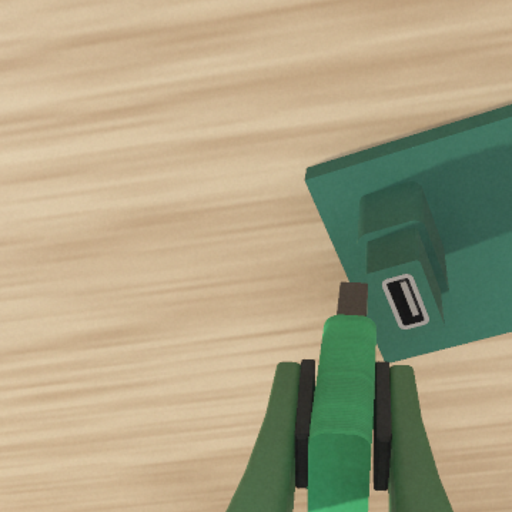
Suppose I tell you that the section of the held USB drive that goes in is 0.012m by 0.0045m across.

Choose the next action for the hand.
Tilt the held USB drive's rear end 3.1° away from the camera, pivoting on its tip. Twist it 21.3° counterclockwise, as seen from its rear end. Move the held USB drive 9.9 mm right and 28.3 mm away from the camera. Then slide it straight in.
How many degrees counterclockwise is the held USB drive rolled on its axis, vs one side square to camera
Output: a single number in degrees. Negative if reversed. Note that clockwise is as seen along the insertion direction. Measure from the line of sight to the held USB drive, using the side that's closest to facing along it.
2.3
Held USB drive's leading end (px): (353, 312)
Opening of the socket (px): (405, 302)
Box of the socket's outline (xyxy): [385, 277, 425, 326]
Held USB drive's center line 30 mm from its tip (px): (342, 443)
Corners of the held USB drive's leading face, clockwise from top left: (340, 280), (368, 282), (365, 343), (338, 341)
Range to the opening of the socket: 18.5 cm
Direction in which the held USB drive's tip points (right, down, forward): [0.05, -0.48, 0.88]
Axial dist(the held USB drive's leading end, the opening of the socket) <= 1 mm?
No
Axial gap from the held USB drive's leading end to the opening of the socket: 40.0 mm
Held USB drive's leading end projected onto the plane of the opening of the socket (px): (357, 191)
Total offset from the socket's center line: 30.0 mm
